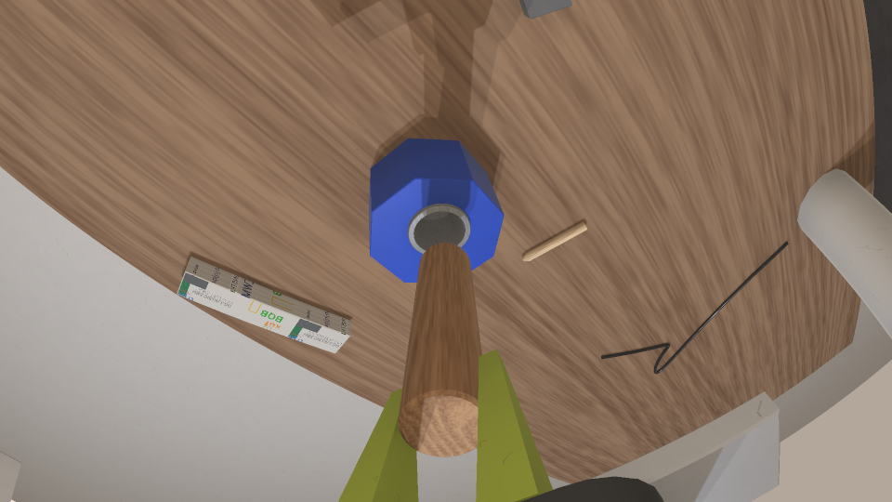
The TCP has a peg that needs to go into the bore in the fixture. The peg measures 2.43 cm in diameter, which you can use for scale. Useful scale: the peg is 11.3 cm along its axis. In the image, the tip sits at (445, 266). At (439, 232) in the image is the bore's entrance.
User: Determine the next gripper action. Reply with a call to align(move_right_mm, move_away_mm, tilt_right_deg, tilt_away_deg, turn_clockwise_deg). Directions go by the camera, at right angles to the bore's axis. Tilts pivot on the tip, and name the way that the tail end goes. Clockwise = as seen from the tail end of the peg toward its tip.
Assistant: align(0.9, 5.7, 5, 21, 0)
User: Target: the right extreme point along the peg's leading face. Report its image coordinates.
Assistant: (467, 261)
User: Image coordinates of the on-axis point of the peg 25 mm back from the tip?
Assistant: (444, 288)
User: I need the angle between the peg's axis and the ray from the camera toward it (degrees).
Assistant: 22
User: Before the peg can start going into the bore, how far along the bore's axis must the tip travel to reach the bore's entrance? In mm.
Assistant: 32.6 mm
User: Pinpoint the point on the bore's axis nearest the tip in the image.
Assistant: (448, 274)
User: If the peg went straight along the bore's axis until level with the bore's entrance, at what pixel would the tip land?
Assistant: (436, 224)
